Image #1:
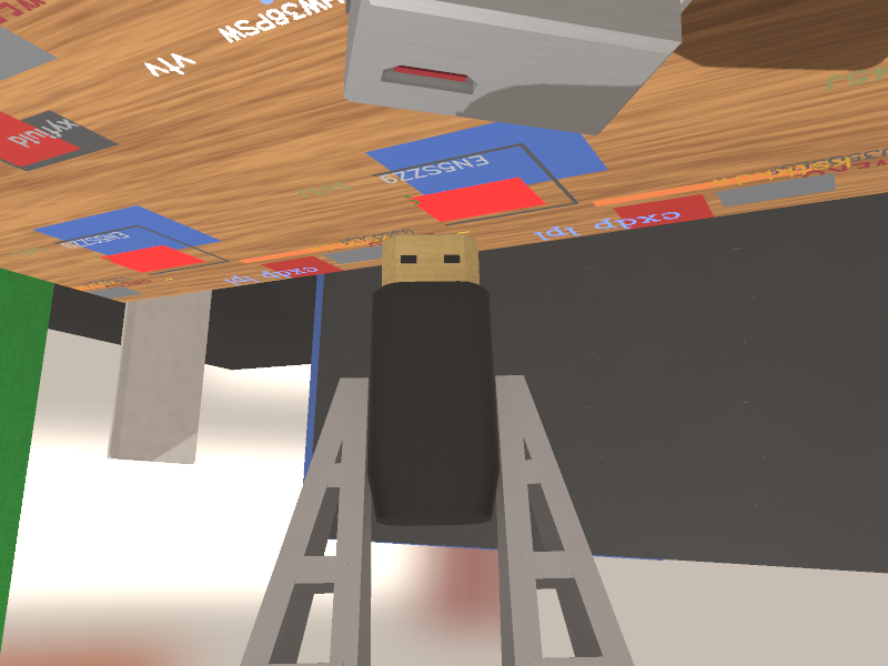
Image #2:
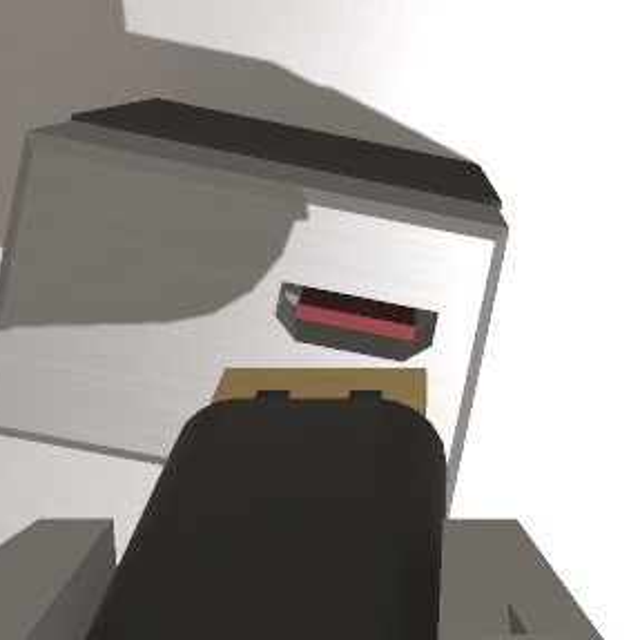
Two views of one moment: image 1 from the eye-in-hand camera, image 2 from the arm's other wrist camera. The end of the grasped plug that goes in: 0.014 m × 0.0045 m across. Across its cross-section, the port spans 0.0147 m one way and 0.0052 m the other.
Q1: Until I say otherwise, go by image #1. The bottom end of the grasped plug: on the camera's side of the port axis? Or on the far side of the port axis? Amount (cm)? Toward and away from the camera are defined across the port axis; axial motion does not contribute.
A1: Far side, 0.10 cm
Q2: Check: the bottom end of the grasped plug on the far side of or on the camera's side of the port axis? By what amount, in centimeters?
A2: Far side, 0.10 cm
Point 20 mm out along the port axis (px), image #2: (343, 386)
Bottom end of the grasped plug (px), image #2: (327, 395)
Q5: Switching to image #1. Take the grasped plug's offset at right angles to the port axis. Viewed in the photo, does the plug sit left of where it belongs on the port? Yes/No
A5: No
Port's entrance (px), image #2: (354, 324)
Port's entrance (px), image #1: (430, 79)
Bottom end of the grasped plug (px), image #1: (430, 241)
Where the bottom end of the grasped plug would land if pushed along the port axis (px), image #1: (435, 82)
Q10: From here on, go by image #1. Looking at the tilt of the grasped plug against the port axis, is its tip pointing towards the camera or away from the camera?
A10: Away
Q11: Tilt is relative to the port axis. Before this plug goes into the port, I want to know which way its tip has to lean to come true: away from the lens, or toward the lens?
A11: Toward the lens
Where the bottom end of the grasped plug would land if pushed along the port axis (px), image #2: (346, 313)
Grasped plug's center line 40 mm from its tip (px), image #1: (434, 516)
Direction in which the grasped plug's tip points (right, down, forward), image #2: [0.00, -0.24, 0.97]
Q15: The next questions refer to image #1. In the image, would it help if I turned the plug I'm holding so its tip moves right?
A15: Yes
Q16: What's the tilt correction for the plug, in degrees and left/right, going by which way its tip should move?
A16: 2° right
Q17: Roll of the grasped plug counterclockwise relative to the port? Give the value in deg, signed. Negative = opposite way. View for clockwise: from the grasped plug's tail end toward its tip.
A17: +12
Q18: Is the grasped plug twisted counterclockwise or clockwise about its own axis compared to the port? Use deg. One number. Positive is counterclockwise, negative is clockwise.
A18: +12
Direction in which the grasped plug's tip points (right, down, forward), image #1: [-0.02, -0.92, 0.40]
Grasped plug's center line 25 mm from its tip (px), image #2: (270, 634)
